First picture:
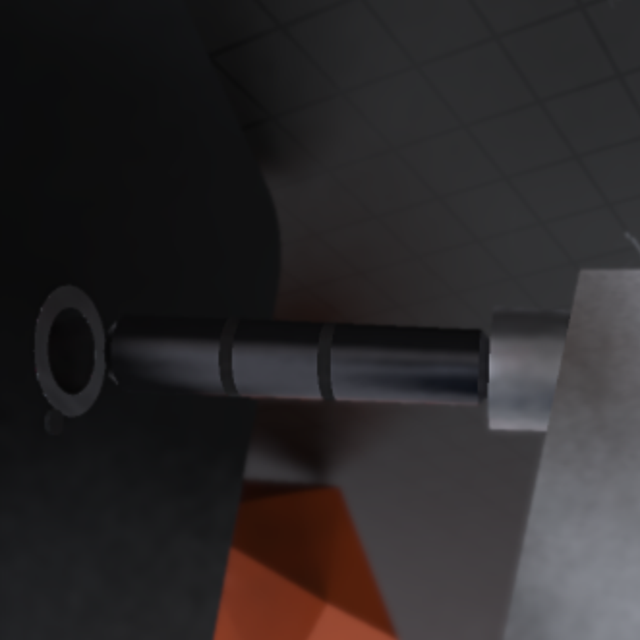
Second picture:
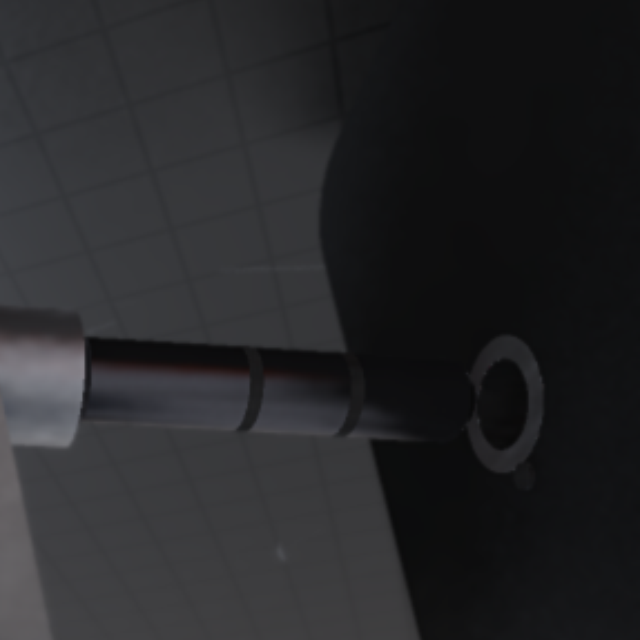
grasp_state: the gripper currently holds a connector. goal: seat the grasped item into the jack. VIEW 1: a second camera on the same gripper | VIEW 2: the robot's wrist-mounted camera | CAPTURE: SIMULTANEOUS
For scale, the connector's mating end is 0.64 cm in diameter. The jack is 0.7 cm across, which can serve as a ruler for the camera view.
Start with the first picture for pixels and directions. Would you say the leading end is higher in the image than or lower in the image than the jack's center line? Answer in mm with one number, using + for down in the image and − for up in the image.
0.0
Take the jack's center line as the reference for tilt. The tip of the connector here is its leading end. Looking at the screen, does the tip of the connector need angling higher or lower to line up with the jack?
Lower
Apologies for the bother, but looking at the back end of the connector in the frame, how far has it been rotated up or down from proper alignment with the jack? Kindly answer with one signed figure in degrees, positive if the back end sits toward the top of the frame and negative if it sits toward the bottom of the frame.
-2°
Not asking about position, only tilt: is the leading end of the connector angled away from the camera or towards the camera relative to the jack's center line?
Towards
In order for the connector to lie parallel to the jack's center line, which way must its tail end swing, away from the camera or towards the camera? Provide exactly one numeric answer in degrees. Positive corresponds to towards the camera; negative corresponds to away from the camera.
3
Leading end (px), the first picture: [116, 352]
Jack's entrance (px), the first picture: [71, 351]
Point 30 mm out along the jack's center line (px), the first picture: [448, 357]
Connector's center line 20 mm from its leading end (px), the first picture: [369, 362]
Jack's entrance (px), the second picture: [502, 404]
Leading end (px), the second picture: [458, 401]
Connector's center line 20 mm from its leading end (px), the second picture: [201, 386]
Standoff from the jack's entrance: 3.4 mm
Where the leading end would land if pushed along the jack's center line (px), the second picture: [503, 402]
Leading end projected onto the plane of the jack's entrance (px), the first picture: [73, 351]
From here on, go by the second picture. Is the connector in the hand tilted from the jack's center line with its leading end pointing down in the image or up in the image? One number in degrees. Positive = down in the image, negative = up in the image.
2
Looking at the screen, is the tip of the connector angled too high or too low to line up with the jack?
Too low
